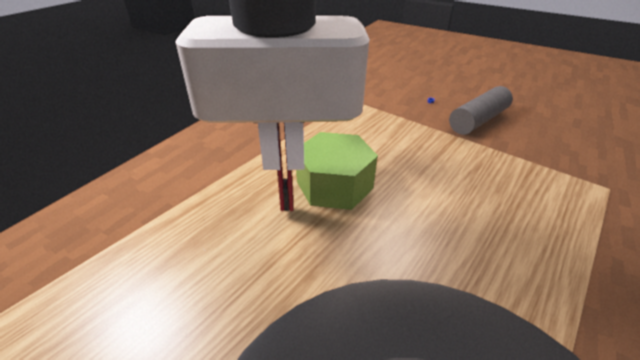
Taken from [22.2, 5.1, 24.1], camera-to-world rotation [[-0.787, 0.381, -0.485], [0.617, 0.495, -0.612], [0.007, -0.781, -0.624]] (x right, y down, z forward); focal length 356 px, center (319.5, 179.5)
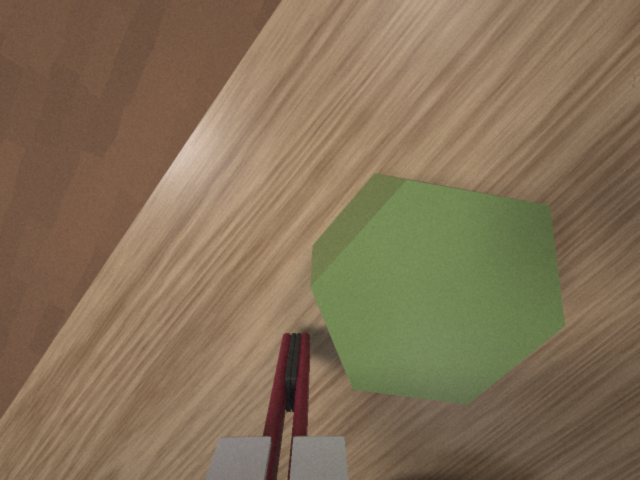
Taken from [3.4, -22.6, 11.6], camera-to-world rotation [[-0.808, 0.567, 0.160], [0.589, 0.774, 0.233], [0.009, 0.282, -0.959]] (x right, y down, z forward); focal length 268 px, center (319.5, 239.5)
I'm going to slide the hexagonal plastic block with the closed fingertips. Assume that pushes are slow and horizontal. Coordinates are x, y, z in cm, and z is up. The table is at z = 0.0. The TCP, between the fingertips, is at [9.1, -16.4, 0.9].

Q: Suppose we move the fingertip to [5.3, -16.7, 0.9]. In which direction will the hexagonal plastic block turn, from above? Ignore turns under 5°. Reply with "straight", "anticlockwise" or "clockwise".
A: straight

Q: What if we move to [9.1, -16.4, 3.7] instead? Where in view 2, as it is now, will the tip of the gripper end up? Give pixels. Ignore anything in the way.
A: [290, 397]
